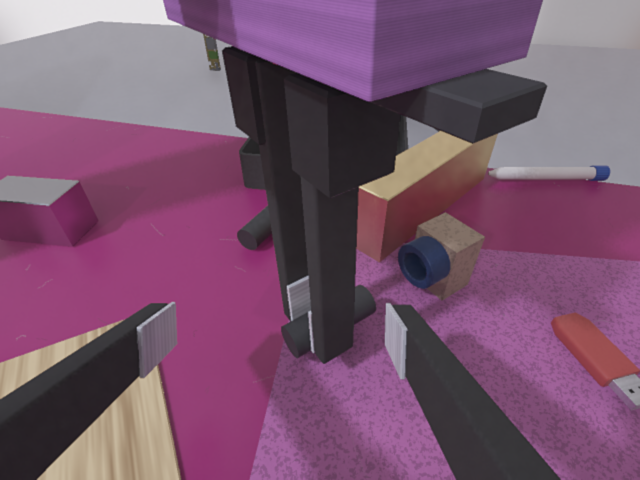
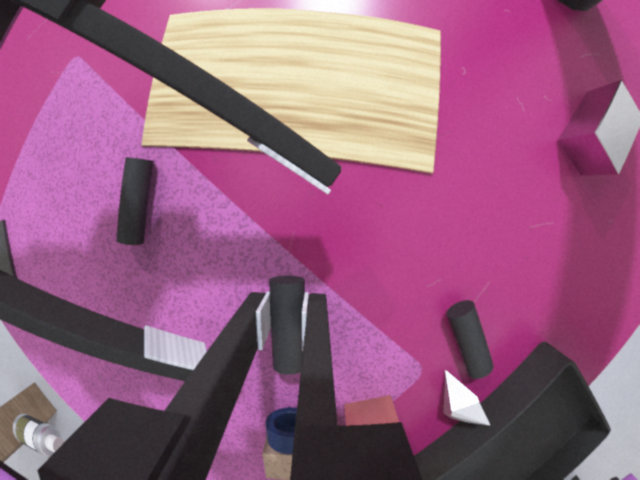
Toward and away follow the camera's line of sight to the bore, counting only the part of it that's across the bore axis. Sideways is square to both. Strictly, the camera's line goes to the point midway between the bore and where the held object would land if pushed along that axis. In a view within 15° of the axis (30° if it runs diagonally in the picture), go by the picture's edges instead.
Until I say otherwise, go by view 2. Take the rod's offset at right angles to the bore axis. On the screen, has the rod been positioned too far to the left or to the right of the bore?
It has been positioned too far to the right.
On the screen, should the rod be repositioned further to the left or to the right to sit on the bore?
It should be repositioned further to the left.
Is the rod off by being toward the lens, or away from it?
Away from the lens, 5.0 mm.
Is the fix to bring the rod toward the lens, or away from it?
Toward the lens, 5.0 mm.
